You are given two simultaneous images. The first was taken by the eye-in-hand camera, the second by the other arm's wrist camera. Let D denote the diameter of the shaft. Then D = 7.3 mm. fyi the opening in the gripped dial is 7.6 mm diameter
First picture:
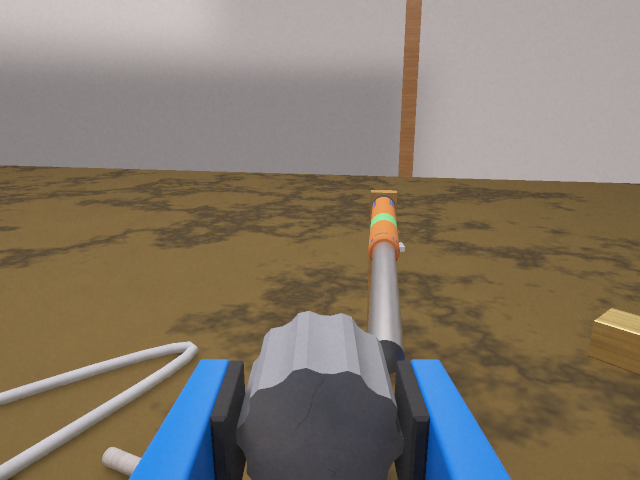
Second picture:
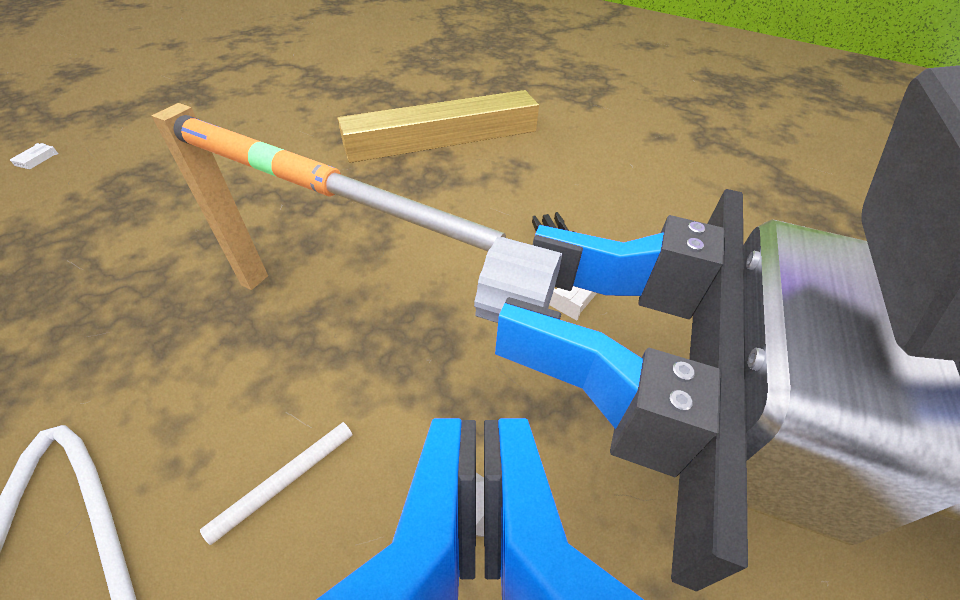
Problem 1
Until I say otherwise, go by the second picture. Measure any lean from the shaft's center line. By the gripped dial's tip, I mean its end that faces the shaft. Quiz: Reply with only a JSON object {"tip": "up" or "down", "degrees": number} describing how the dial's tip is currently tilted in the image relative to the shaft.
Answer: {"tip": "down", "degrees": 5}
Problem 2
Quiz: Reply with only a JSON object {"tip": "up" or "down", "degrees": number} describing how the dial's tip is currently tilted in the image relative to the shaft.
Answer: {"tip": "down", "degrees": 5}
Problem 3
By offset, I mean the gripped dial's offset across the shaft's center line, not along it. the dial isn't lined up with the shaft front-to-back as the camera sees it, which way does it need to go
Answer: back, away from the camera
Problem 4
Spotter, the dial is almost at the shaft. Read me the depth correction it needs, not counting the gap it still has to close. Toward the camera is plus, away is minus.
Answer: -6 mm
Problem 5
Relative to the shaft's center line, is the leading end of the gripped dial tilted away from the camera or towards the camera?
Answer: towards
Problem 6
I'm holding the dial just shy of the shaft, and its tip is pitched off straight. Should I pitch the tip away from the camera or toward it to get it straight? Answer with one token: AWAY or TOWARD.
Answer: AWAY
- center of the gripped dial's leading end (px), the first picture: (320,371)
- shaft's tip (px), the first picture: (385,357)
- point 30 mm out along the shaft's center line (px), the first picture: (386,478)
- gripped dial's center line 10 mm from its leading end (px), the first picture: (320,404)
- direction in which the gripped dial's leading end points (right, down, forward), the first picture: [0.00, -0.28, 0.96]
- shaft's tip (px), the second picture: (500,244)
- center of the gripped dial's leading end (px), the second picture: (489,276)
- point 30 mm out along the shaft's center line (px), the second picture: (591,277)
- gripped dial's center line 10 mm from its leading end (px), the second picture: (520,285)
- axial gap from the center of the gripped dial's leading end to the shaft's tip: 2 mm
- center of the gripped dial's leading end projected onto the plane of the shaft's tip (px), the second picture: (482,274)
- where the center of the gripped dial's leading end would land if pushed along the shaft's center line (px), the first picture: (321,365)
